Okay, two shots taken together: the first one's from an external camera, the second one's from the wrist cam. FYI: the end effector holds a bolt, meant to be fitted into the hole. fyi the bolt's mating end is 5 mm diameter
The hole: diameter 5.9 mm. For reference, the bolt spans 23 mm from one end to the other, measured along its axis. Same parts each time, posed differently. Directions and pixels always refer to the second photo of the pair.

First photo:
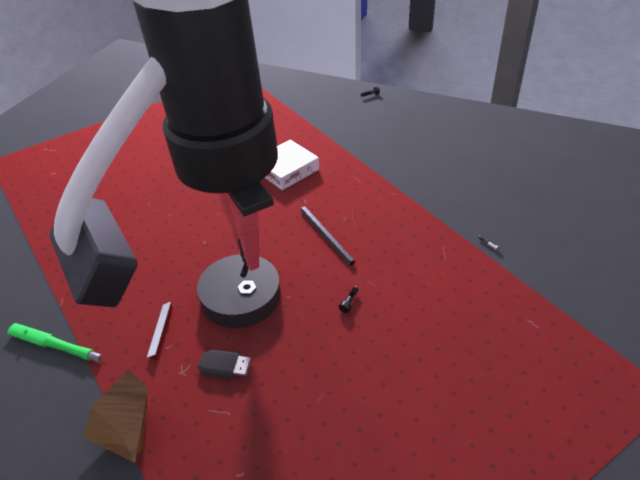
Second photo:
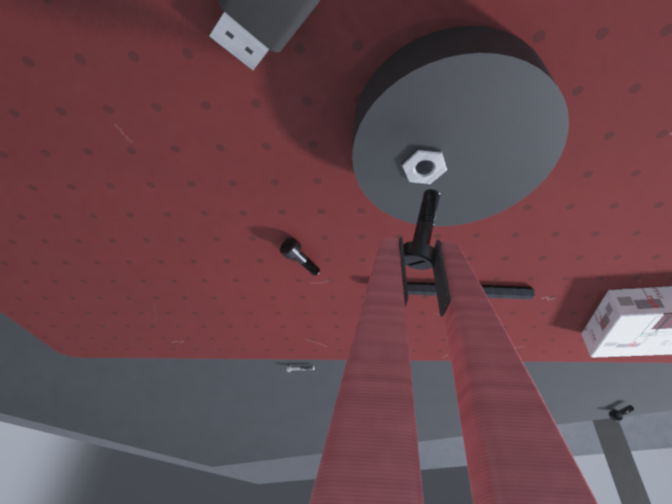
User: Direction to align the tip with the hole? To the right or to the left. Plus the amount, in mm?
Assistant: Left, 1.1 mm

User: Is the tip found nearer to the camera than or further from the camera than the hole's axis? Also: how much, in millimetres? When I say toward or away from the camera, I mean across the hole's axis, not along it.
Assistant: Nearer, 0.7 mm
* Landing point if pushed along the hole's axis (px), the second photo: [427, 166]

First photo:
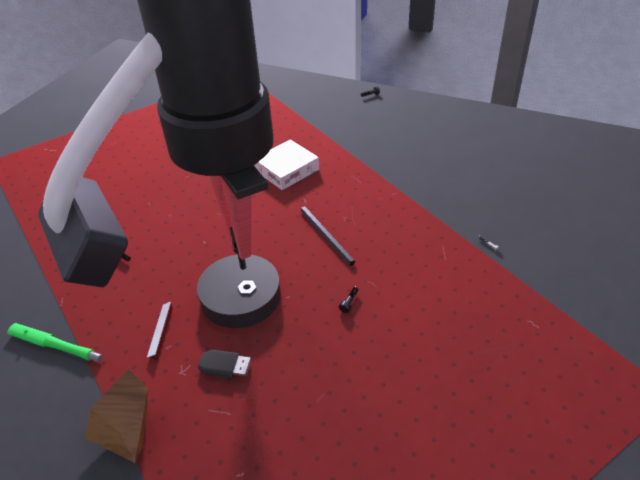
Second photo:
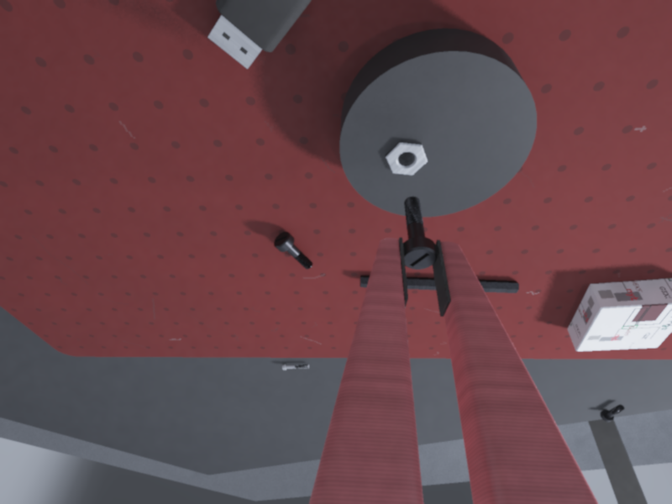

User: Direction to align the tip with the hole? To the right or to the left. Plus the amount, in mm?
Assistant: 0.0 mm

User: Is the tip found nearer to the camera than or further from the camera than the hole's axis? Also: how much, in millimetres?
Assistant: 0.0 mm
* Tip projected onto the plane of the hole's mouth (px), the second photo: [406, 160]

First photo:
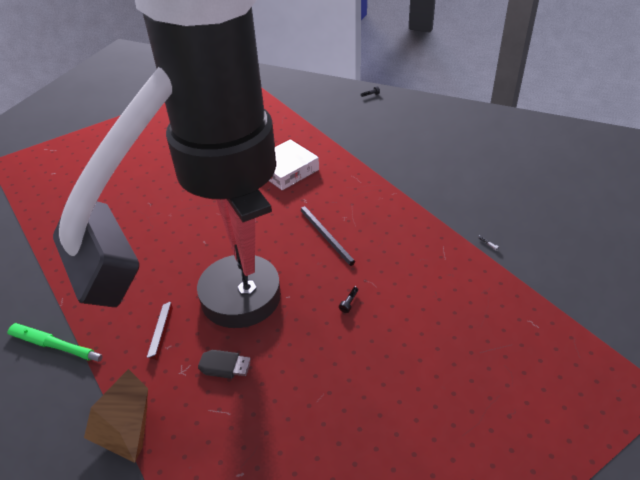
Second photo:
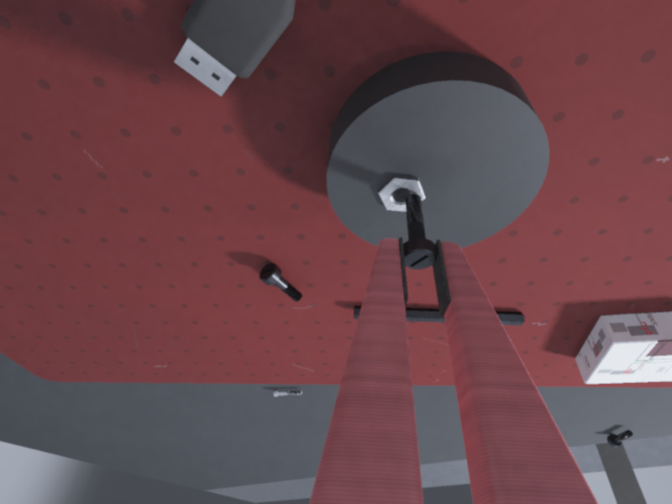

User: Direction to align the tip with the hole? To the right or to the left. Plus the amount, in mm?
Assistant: Left, 3.3 mm

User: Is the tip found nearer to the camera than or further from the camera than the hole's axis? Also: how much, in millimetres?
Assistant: Further, 1.3 mm
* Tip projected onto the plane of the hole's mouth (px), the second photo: [413, 198]

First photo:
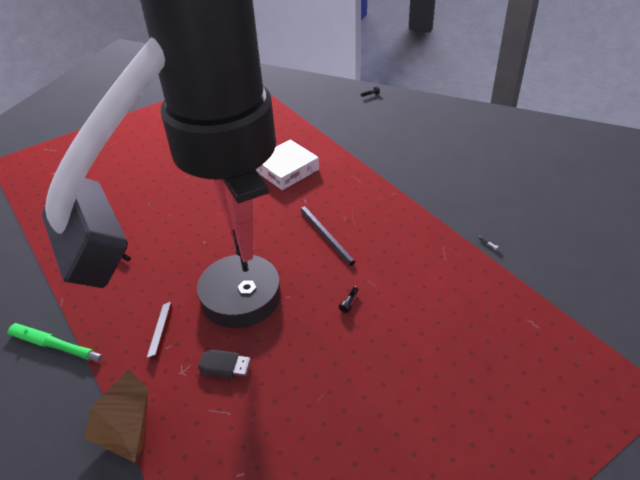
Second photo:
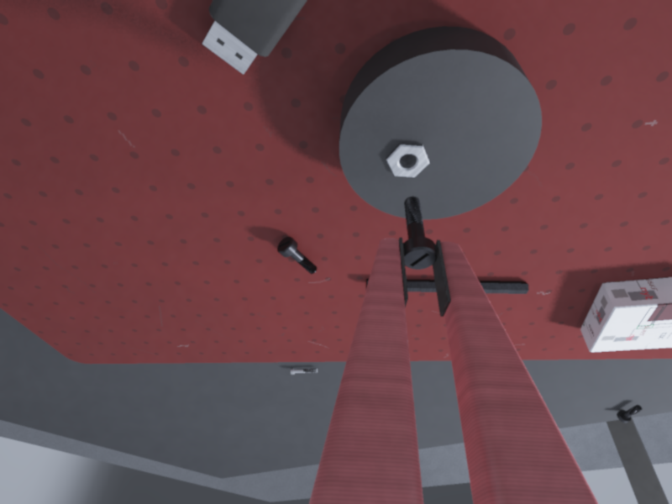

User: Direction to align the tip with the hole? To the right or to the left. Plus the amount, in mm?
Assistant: Right, 0.4 mm

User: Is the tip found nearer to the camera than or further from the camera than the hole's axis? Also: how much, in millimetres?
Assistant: Further, 1.4 mm
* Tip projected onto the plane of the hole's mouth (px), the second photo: [407, 165]

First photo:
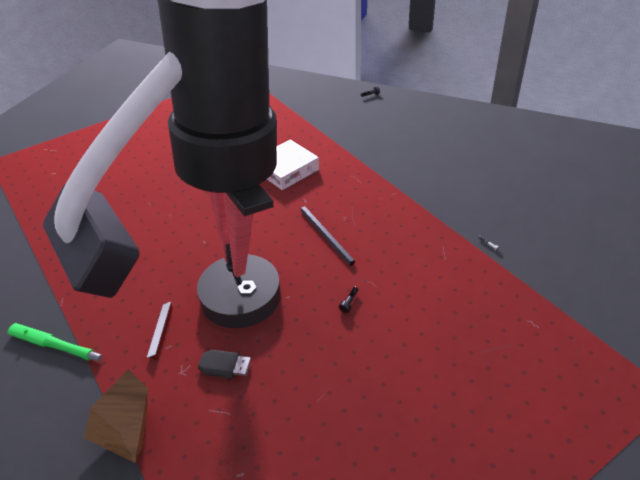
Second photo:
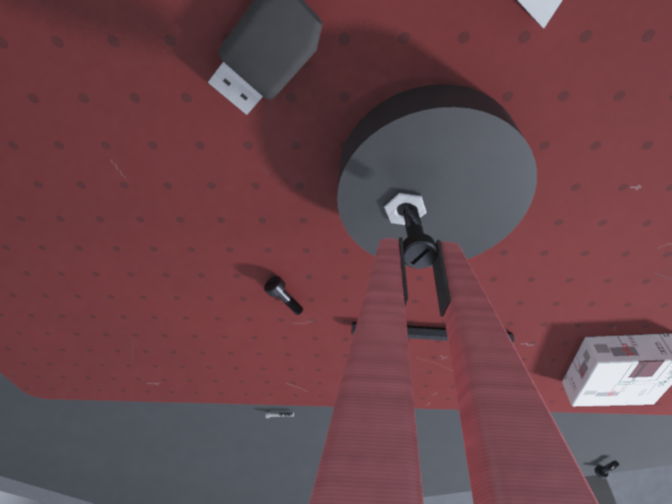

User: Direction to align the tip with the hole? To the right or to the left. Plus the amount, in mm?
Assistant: Left, 1.6 mm

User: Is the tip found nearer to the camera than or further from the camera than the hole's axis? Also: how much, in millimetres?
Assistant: Nearer, 5.0 mm
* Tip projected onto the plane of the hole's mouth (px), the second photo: [408, 198]
